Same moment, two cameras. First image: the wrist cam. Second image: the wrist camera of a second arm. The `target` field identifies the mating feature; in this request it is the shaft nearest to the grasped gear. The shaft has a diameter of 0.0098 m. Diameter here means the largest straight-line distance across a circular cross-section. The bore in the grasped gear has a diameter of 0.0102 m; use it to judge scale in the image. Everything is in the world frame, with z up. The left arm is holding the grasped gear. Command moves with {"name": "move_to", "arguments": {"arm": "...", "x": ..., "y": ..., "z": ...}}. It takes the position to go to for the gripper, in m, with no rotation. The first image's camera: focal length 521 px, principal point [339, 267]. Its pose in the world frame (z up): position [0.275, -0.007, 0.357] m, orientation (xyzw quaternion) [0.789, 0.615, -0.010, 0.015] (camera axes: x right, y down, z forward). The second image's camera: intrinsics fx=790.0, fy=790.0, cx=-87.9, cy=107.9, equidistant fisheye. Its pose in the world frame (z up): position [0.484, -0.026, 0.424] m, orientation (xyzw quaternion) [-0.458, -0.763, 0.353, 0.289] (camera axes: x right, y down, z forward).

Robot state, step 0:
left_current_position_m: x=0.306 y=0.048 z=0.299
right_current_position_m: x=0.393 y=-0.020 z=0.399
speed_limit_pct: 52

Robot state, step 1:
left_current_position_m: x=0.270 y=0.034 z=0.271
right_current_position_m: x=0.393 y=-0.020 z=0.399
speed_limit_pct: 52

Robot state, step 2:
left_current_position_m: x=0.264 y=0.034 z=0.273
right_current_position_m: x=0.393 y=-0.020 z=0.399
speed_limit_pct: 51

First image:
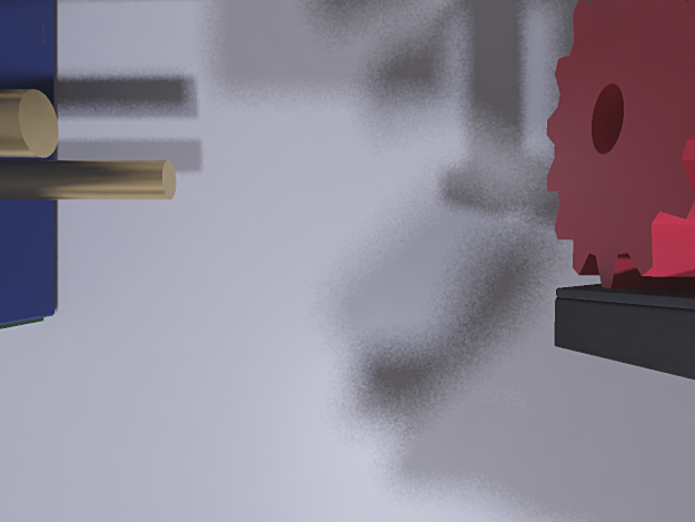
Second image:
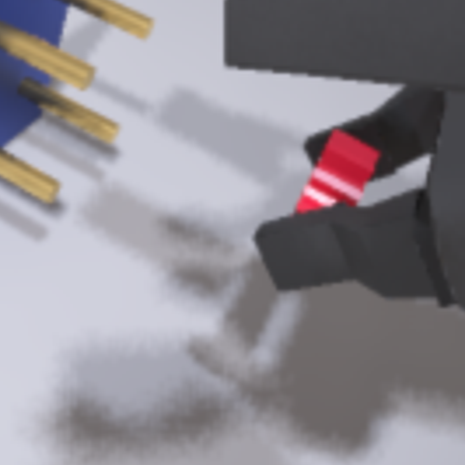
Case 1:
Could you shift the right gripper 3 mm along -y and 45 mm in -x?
{"name": "move_to", "arguments": {"arm": "right", "x": 0.348, "y": -0.023, "z": 0.399}}
